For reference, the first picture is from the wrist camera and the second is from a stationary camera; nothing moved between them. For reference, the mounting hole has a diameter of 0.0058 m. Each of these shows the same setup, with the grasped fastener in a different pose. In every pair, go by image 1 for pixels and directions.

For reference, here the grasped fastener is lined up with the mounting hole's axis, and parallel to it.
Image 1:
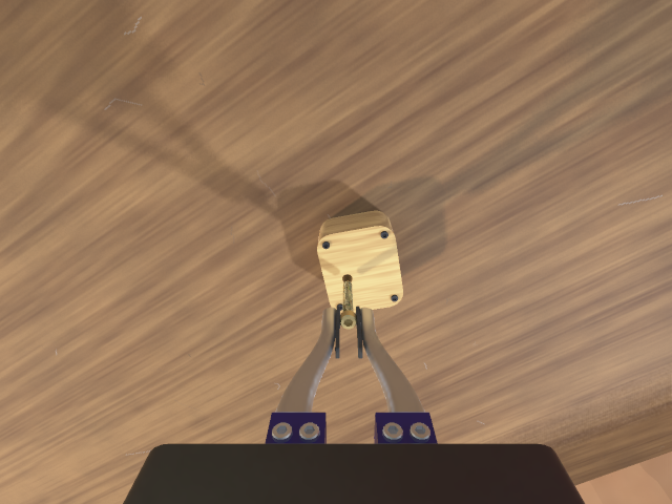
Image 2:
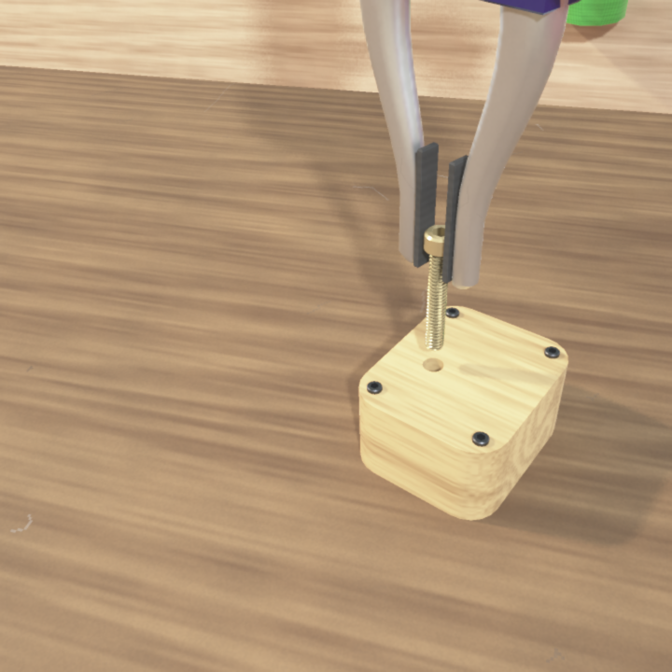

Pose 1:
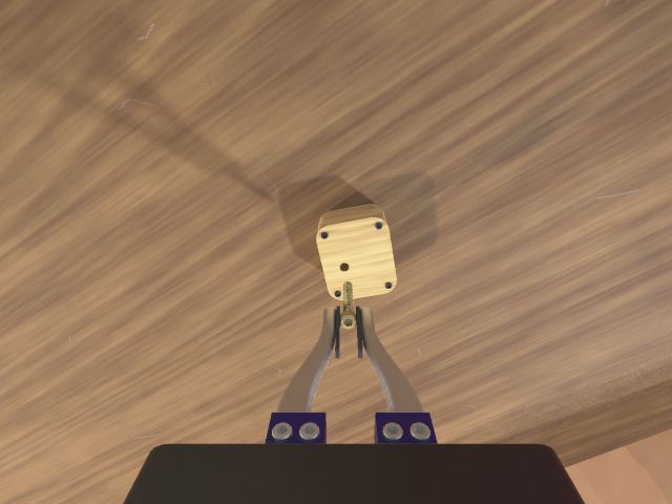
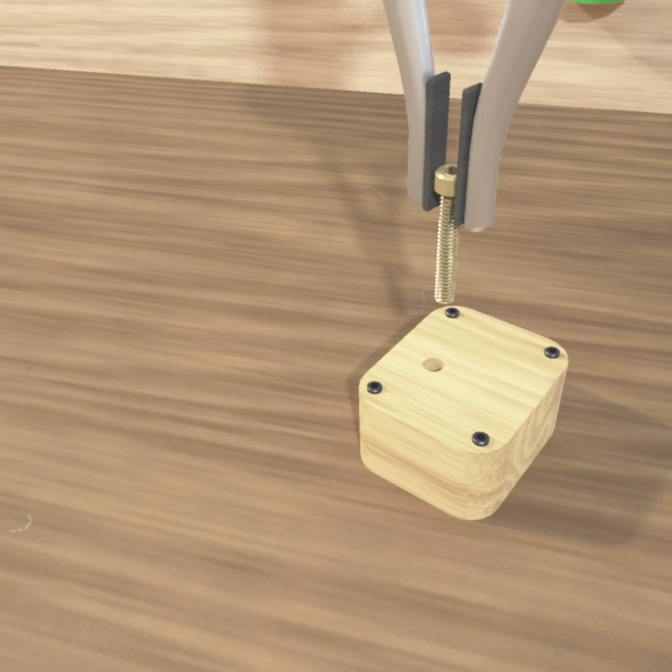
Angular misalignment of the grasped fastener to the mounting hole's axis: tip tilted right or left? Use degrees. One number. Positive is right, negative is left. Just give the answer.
0

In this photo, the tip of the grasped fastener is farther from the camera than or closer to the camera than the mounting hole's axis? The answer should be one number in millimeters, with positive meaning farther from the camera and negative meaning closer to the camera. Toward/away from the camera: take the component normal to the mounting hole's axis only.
-0.7

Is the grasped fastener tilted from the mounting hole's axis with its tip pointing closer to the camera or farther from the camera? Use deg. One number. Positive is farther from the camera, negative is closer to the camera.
0

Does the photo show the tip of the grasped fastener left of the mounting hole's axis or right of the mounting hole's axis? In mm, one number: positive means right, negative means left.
+1.8

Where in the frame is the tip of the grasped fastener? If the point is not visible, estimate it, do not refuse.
[347, 285]

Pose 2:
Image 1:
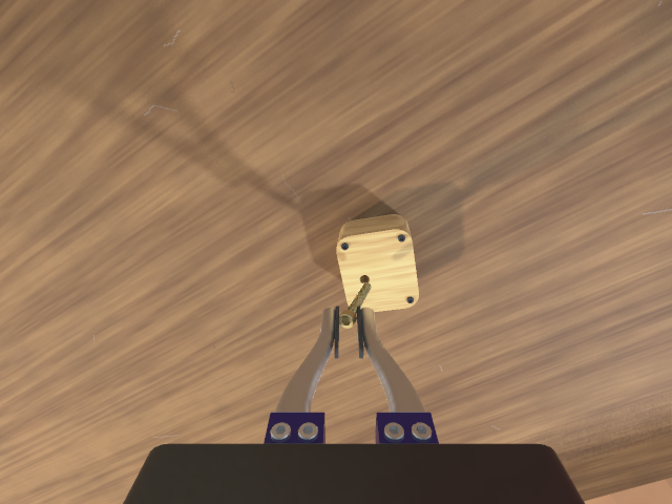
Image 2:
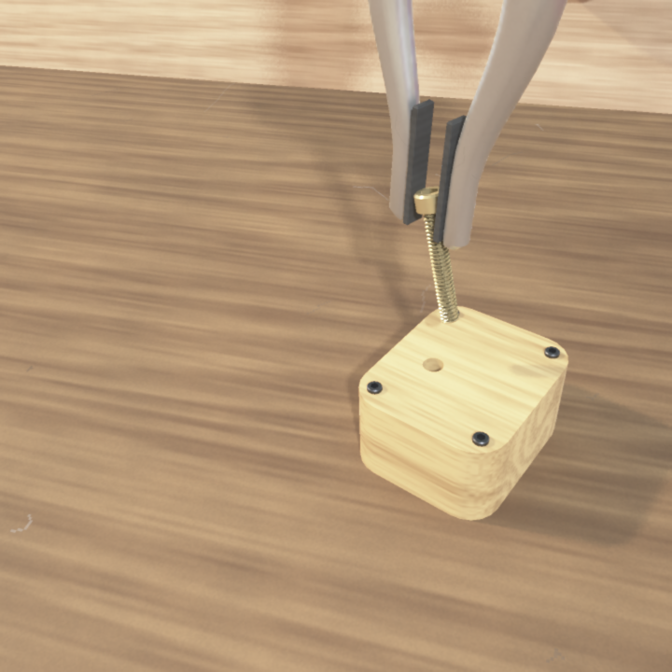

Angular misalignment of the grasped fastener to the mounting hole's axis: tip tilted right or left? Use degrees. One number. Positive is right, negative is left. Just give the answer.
+15

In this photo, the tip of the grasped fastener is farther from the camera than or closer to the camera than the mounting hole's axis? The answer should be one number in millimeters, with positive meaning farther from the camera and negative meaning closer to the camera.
-3.8

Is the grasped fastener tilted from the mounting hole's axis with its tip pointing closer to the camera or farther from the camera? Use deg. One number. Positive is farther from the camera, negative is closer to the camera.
0

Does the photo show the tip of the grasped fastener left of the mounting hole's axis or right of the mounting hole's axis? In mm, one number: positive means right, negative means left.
+1.5

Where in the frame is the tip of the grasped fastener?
[367, 286]
